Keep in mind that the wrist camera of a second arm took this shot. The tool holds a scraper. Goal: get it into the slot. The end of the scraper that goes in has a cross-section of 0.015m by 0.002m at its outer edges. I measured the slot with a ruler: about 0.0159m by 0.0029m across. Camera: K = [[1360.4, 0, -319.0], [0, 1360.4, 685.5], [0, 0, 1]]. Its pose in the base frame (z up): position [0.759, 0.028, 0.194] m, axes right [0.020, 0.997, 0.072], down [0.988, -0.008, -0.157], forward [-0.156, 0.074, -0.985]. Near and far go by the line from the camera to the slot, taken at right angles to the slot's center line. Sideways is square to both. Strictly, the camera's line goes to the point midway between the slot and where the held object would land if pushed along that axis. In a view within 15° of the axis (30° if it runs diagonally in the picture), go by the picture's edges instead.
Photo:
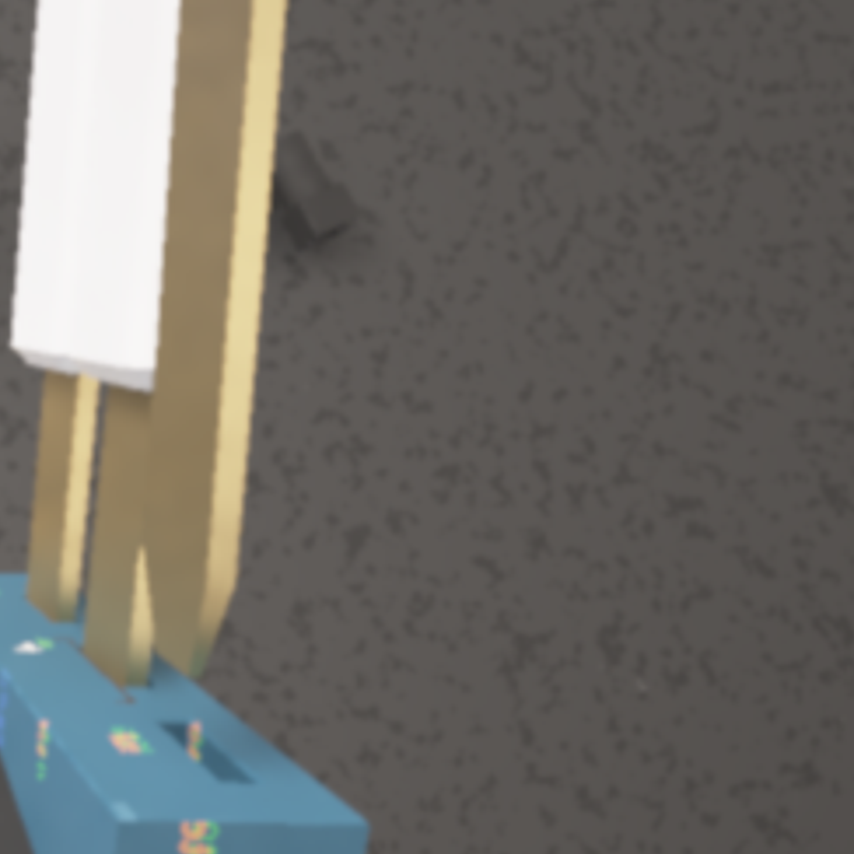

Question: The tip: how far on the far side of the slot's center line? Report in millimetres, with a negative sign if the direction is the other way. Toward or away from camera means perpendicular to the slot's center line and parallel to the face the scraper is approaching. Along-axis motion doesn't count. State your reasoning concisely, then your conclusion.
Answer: Tip at (177, 663), slot at (204, 747)
Gap along the axis ≈ 7.7 mm
Pushed straight in, it lands at (166, 756)
Its miss has a component of 13.7 px nearer to the camera
Scale that way ≈ 3.74 px/mm
Offset = 13.7 / 3.74 = 3.7 mm
Answer: -3.7
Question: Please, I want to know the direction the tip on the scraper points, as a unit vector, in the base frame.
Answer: [0.91, 0.04, -0.42]
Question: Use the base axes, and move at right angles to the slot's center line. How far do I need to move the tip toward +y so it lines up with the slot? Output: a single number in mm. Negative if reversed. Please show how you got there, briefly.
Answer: Move to the right ≈ 2.8 mm, along [0.19, 0.90, 0.39]
Move further from the camera ≈ 3.7 mm, along [-0.39, 0.44, -0.81]
y: 2.8 × 0.9 + 3.7 × 0.44 = 4.1 mm
Answer: 4.1
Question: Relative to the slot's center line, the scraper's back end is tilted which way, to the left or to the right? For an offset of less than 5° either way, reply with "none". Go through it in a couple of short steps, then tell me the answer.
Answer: Tip at (177, 663)
30 mm back along its center line: (207, 264)
If it were straight, that would be at (225, 264)
The difference has a component of 17.4 px to the left
At about 14.73 px/mm, that's 17.4 / 14.73 = 1.2 mm
Its back end leans asin(1.2 / 30) = 2° that way, so its tip points to the right
Answer: none
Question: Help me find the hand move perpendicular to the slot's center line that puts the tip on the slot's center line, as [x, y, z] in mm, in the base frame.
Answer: [-0.9, 4.1, -1.9]
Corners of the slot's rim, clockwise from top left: (155, 718), (188, 718), (260, 781), (223, 781)
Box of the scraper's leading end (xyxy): [155, 651, 200, 677]
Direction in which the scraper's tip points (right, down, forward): [0.03, 0.96, 0.28]
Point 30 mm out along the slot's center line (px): (252, 372)
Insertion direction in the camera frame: [-0.01, 0.96, 0.28]
